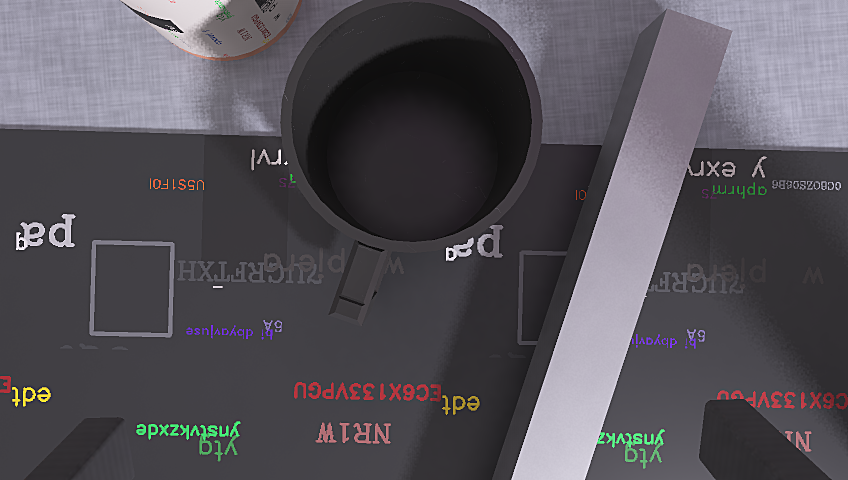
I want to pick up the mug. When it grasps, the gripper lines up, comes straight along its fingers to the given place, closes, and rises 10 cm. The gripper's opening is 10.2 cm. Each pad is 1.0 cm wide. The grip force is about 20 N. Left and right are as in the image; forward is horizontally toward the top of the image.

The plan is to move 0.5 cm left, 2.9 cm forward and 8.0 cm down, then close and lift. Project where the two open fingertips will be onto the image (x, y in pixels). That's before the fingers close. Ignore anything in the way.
(241, 267) and (559, 259)

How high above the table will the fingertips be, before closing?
7.7 cm

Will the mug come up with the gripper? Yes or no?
No

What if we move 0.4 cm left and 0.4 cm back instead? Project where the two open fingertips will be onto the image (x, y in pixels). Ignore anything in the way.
(107, 467) and (677, 449)

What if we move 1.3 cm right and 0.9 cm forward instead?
(204, 395) and (770, 378)
